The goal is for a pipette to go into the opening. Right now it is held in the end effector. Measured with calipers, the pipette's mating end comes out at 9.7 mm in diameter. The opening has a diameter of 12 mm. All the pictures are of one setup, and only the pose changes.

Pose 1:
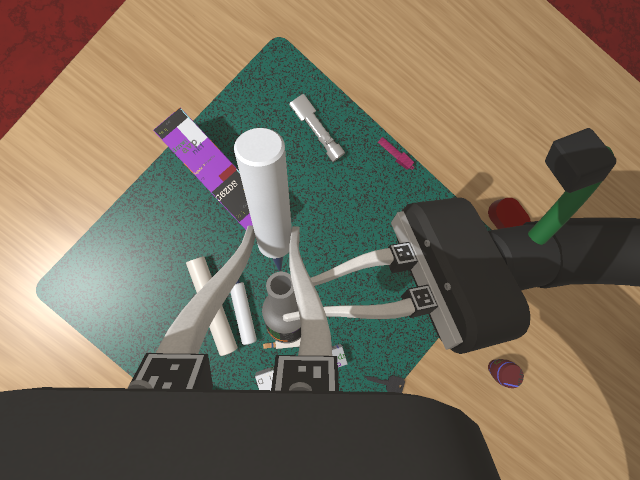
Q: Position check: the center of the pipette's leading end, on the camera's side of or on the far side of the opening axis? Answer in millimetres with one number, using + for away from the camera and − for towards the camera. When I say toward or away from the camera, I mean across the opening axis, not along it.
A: +7
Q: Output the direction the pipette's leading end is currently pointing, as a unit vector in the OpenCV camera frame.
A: [-0.02, 0.48, 0.88]
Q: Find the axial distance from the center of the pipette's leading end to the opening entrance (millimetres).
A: 6 mm

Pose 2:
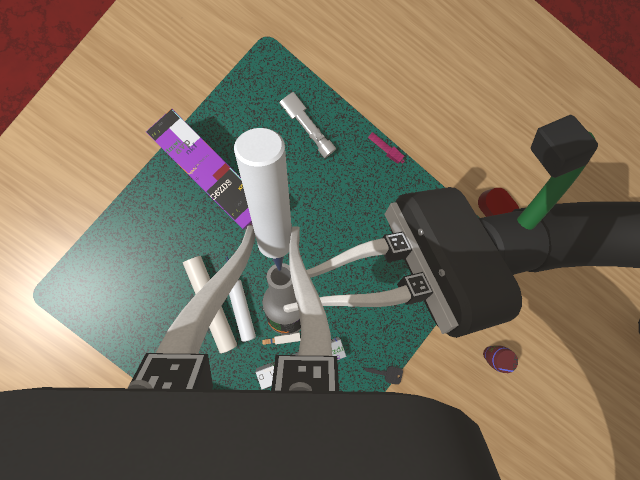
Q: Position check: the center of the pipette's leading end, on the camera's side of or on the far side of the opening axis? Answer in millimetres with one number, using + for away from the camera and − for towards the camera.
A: 0
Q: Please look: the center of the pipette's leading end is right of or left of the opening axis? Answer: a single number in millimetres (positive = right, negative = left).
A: 0
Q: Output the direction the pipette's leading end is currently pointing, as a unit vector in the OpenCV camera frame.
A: [-0.02, 0.48, 0.88]
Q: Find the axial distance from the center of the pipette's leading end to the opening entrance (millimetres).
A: 9 mm

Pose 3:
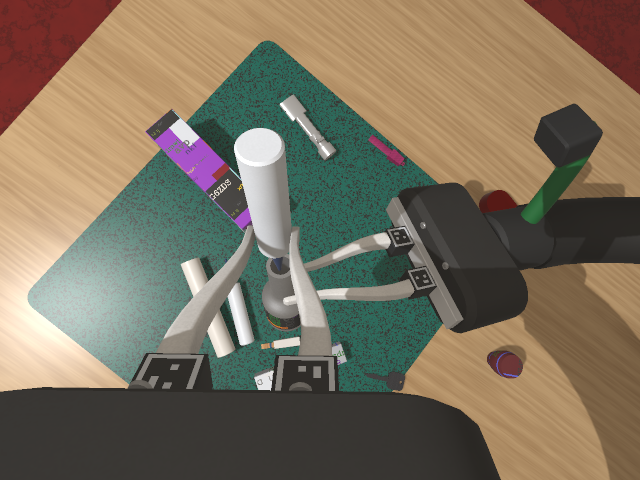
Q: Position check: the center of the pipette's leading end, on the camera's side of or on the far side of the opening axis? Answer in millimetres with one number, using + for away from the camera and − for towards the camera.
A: -3
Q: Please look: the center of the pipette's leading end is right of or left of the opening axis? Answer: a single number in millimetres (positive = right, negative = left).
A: -1
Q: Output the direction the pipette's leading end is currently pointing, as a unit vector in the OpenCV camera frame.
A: [-0.02, 0.48, 0.88]
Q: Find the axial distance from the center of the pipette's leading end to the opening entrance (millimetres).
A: 1 mm

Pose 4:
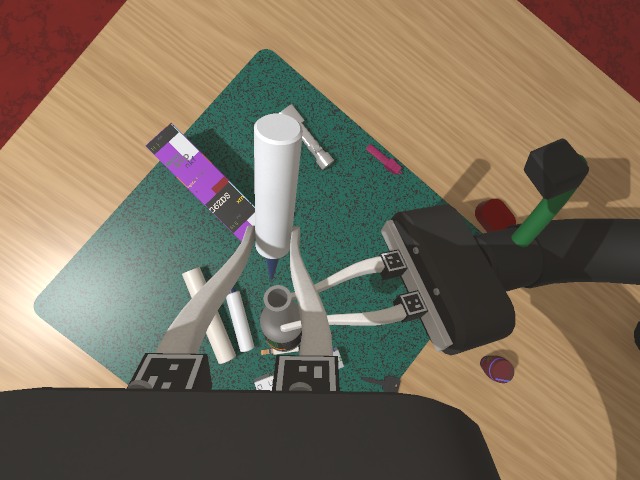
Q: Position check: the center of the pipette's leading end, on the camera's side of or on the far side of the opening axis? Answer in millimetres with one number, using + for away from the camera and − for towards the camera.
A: +4
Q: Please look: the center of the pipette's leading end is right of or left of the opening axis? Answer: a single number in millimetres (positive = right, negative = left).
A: -1
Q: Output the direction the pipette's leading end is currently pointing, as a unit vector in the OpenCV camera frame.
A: [-0.12, 0.60, 0.79]
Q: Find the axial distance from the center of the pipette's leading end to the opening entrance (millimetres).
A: 21 mm
